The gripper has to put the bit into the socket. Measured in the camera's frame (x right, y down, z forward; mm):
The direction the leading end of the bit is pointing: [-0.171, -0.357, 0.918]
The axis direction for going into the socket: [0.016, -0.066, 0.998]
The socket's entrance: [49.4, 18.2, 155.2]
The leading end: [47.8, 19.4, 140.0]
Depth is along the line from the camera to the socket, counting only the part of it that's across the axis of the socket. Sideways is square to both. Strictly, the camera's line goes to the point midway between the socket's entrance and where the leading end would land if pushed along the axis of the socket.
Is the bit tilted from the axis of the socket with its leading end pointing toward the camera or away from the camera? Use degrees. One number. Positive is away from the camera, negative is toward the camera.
-18
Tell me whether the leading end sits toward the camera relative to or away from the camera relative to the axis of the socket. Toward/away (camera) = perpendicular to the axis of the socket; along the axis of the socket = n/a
Toward
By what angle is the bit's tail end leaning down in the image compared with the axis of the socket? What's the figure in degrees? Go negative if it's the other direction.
9
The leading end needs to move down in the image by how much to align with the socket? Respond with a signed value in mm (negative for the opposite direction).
-0.8
